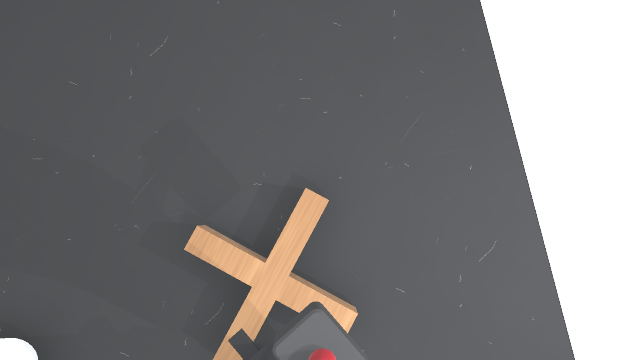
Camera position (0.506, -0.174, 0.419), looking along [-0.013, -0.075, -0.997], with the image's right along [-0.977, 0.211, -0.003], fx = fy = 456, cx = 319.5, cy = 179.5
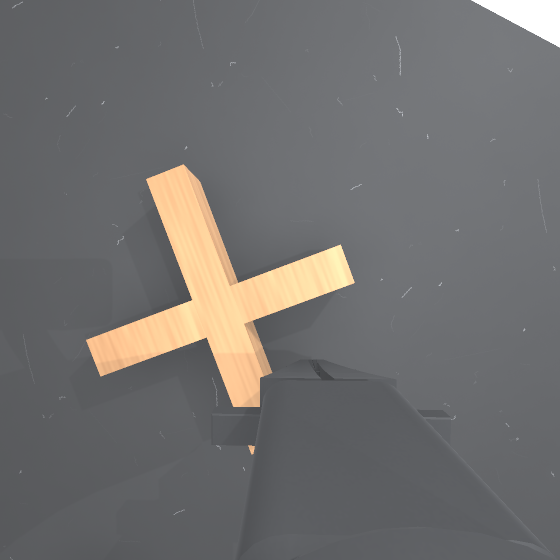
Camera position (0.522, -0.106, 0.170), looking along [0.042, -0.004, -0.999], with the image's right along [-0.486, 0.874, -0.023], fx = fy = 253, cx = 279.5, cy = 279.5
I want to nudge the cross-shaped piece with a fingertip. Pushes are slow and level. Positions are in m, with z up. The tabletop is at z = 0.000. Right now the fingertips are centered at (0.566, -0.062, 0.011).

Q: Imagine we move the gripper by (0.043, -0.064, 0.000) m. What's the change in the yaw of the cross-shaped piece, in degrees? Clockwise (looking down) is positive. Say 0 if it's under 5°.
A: 39

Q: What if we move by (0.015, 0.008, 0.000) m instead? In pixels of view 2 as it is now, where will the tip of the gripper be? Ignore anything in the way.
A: (310, 392)

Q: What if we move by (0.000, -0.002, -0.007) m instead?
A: (308, 361)
